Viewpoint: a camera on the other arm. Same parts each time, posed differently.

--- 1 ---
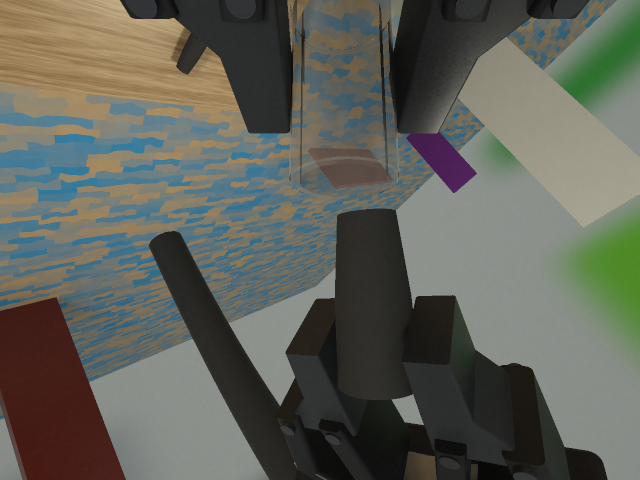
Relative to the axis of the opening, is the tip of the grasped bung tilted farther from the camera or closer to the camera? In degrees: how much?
Closer, 8 deg
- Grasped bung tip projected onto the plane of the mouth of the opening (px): (365, 200)
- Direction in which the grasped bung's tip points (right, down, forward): [-0.06, -0.99, 0.08]

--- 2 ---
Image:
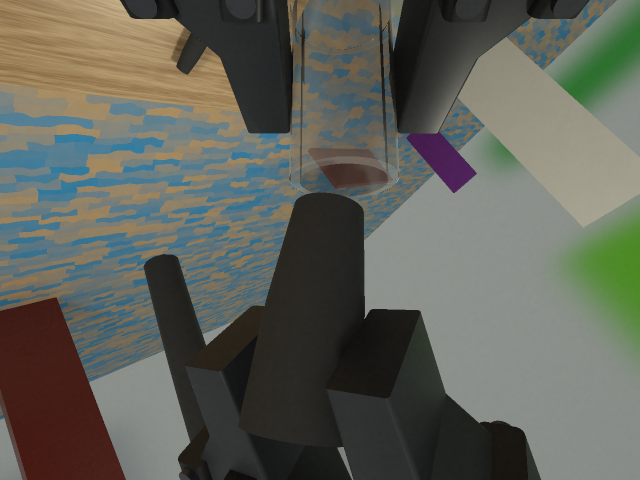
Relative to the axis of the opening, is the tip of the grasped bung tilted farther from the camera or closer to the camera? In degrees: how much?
Farther, 10 deg
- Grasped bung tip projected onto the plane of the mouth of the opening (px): (328, 180)
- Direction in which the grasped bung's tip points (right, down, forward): [0.13, -0.92, 0.37]

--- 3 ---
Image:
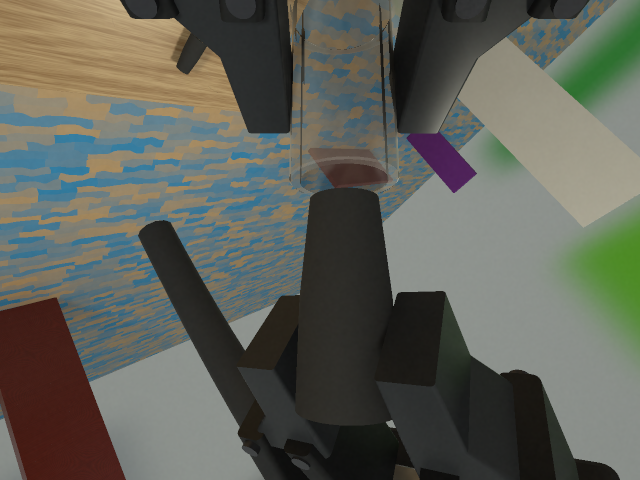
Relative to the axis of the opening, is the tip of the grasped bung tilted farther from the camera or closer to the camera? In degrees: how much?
0 deg
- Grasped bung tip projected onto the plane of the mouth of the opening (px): (343, 182)
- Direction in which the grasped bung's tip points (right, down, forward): [0.00, -0.98, 0.21]

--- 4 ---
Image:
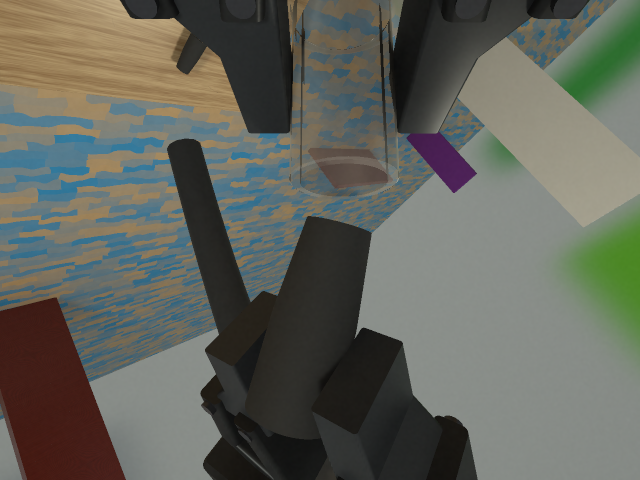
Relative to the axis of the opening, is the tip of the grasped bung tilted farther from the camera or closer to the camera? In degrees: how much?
Closer, 8 deg
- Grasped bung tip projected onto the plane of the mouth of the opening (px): (338, 187)
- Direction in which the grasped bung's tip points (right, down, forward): [0.26, -0.97, 0.05]

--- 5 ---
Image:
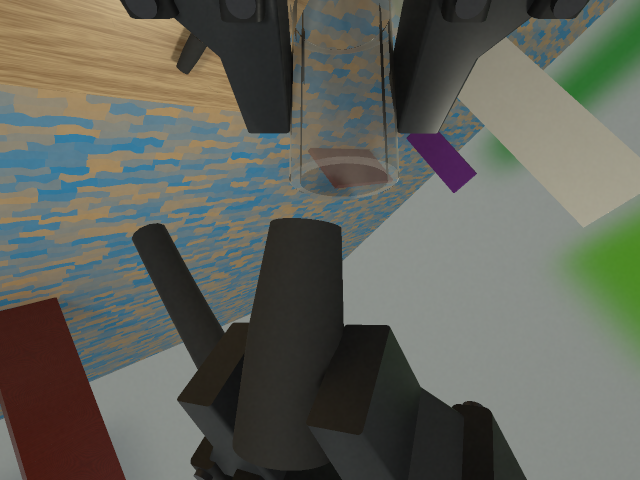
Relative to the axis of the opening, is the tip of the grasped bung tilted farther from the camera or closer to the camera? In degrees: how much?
Closer, 3 deg
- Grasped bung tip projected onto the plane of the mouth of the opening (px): (306, 179)
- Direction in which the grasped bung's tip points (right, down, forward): [0.08, -0.98, 0.16]

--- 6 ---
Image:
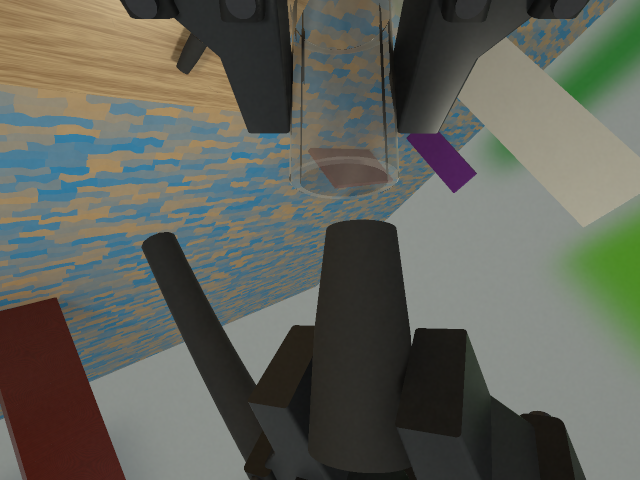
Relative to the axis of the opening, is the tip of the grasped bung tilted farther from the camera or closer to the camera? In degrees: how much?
Farther, 2 deg
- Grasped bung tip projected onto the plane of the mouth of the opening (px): (359, 182)
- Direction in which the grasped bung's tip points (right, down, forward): [0.02, -0.97, 0.24]

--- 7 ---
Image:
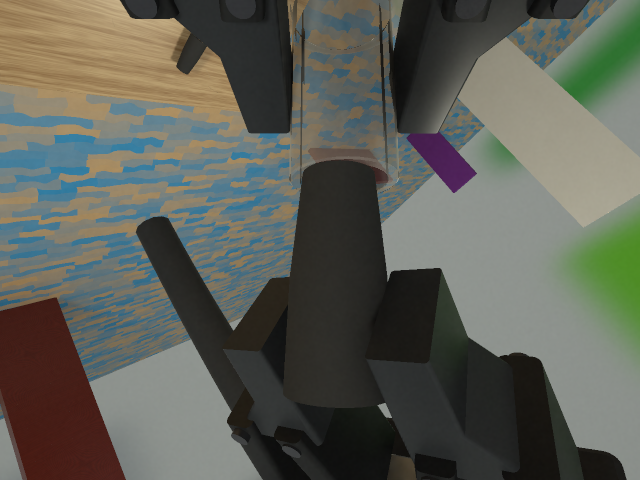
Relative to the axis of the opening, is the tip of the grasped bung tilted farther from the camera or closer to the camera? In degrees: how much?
0 deg
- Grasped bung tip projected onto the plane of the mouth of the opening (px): (338, 174)
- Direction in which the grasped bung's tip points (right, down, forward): [0.01, -0.98, 0.20]

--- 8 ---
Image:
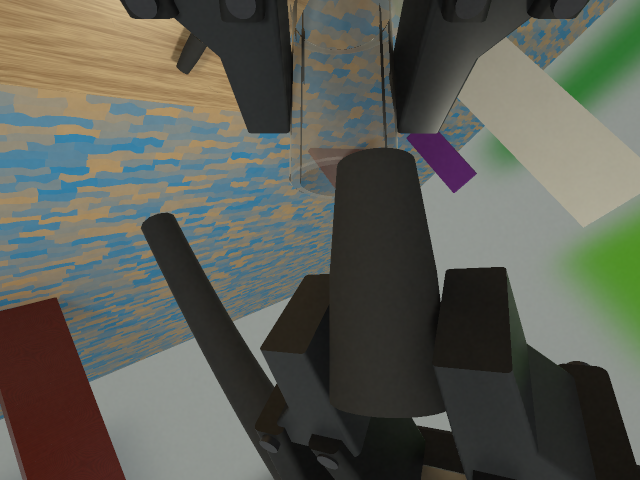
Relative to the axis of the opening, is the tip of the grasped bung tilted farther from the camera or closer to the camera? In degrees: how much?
0 deg
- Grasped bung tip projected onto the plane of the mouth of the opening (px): (375, 164)
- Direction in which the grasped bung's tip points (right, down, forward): [-0.02, -0.98, 0.21]
